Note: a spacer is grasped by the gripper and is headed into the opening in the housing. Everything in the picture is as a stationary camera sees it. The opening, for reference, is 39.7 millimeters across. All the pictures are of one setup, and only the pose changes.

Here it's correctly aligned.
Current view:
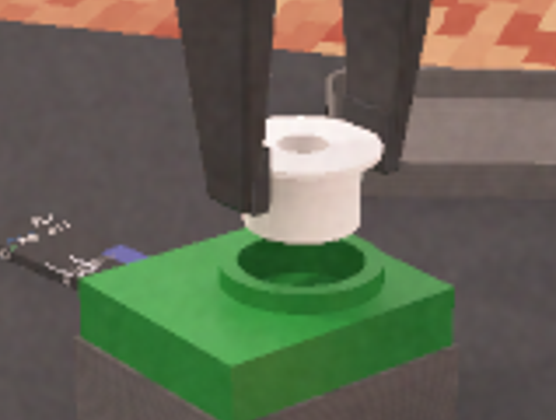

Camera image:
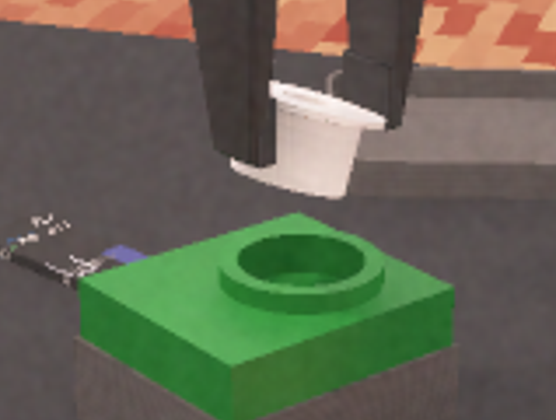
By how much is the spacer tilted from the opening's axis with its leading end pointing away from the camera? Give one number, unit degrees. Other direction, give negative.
-13
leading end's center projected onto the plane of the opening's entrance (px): [286, 264]

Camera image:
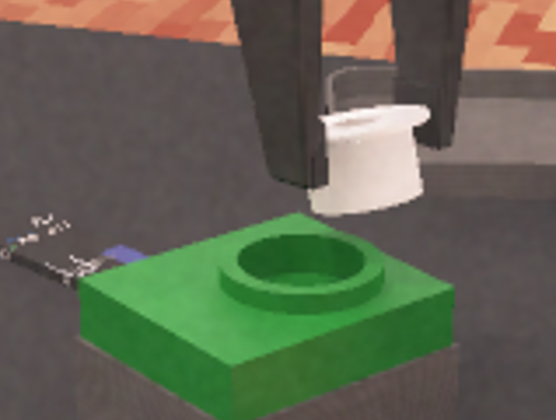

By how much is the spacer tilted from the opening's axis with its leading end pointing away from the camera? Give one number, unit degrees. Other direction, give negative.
-11
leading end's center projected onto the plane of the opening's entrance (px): [366, 232]

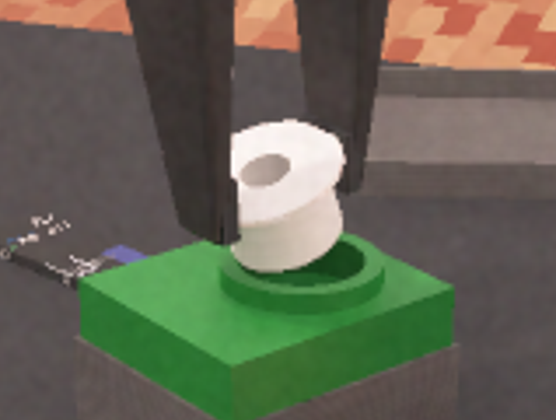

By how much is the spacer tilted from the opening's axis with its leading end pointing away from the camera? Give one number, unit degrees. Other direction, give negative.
15
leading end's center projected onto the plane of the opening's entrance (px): [286, 253]

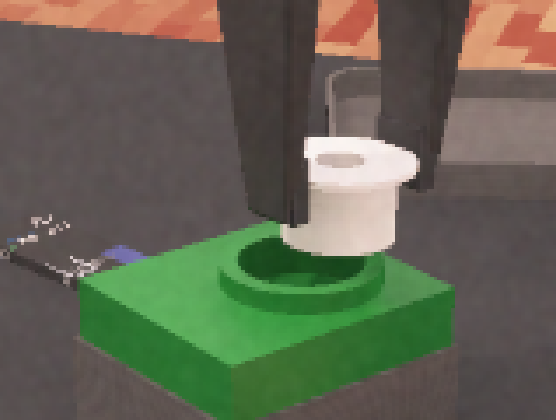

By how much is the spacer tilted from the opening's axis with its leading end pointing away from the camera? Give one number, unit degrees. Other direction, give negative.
-3
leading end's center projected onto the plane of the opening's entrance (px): [338, 247]
